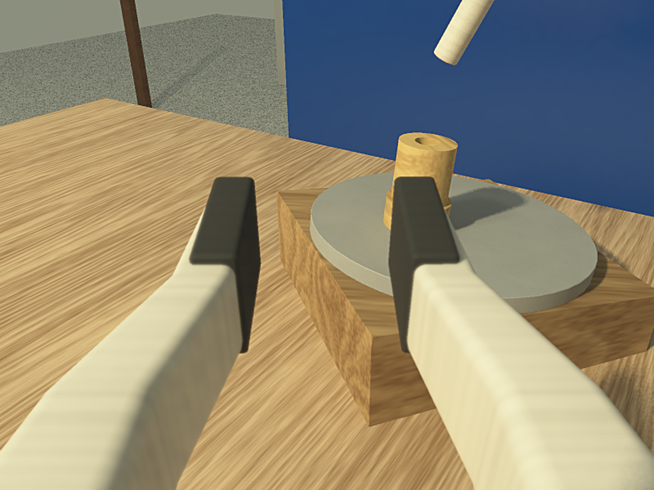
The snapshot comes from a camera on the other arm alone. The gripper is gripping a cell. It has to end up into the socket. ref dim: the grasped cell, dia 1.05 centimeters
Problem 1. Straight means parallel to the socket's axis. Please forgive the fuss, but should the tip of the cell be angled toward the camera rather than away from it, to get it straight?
Yes

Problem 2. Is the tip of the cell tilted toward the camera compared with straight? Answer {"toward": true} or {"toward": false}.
{"toward": false}

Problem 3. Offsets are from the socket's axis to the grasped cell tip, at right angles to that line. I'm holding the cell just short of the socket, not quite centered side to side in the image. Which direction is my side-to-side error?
Rightward.

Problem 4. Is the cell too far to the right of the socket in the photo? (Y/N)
Y

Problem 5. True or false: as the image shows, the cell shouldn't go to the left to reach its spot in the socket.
False

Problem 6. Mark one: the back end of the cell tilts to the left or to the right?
right

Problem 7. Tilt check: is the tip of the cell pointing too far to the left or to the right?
left

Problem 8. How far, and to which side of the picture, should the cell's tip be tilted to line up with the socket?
21° to the right
